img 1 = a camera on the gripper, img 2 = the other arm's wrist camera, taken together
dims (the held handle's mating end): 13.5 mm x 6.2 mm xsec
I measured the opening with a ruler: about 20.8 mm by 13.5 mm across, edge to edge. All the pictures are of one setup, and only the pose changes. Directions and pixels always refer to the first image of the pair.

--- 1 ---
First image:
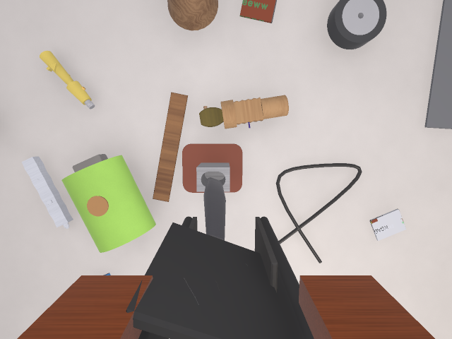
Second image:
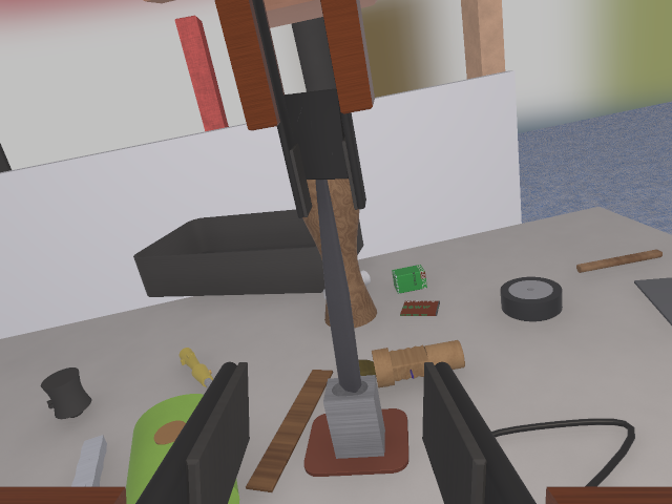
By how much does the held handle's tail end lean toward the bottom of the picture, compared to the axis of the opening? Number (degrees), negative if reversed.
-1.2

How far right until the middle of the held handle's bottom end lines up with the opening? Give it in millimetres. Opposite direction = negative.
-1

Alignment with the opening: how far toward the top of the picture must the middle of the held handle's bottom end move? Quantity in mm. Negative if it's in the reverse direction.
2
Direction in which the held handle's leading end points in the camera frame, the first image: [-0.05, -0.08, 1.00]

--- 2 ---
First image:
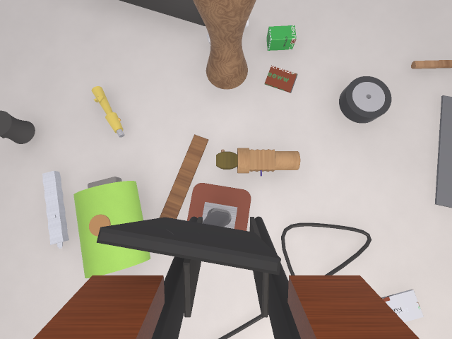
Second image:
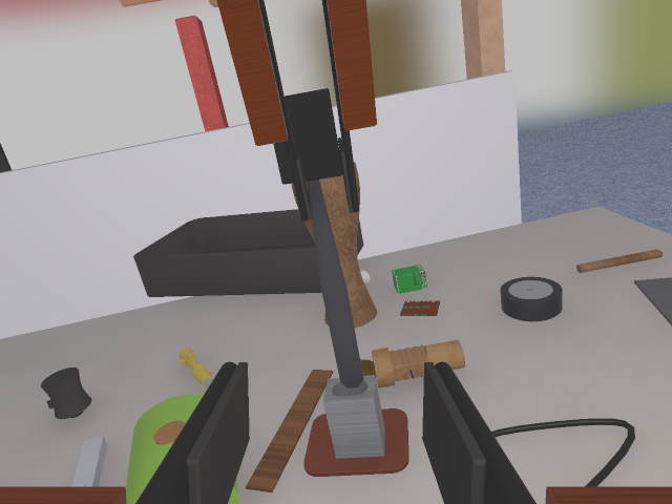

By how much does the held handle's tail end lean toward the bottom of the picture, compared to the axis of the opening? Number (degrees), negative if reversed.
0.0

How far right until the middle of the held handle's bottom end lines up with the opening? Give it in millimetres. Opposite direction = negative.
-2

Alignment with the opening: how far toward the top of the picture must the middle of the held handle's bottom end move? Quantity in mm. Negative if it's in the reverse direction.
-1
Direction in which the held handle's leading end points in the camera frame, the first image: [0.01, 0.18, 0.98]

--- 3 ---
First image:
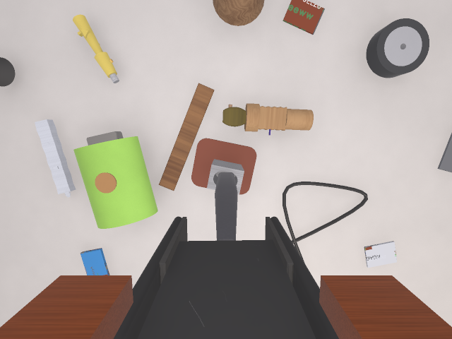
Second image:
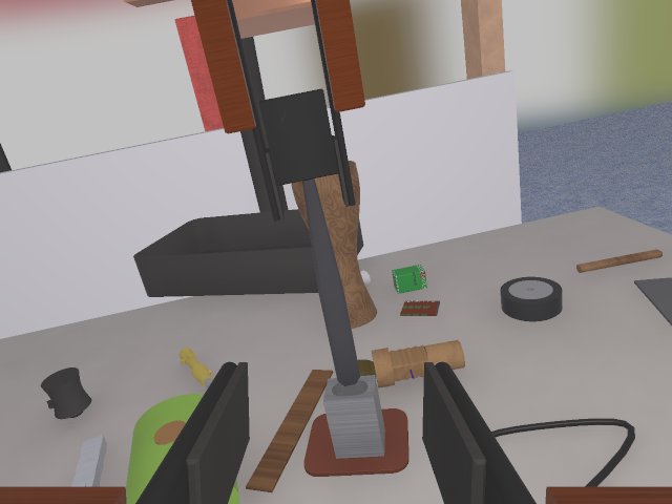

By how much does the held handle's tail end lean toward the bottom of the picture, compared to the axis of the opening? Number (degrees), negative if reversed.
0.0

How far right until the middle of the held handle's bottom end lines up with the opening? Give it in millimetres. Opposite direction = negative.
-1

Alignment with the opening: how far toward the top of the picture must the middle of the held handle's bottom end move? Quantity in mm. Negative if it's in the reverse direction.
-4
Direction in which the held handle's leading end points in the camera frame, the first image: [0.00, -0.14, 0.99]

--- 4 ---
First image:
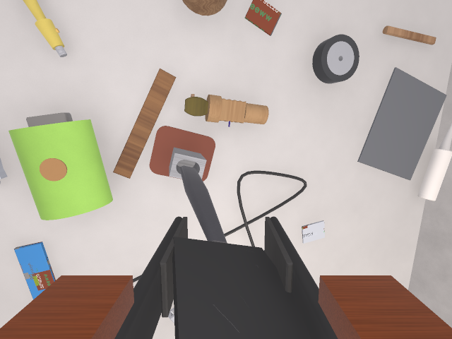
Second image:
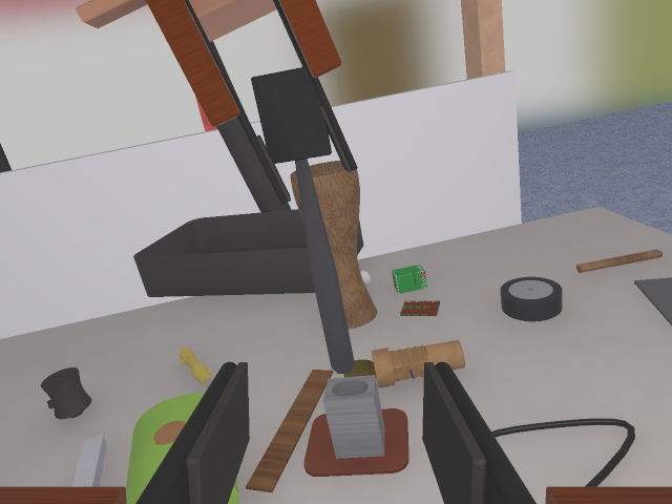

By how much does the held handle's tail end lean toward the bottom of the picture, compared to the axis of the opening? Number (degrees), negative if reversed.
-0.5

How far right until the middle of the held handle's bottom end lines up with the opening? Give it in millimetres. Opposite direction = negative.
1

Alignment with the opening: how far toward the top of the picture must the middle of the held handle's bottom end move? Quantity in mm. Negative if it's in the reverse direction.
-1
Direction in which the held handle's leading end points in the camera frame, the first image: [-0.24, -0.18, 0.95]
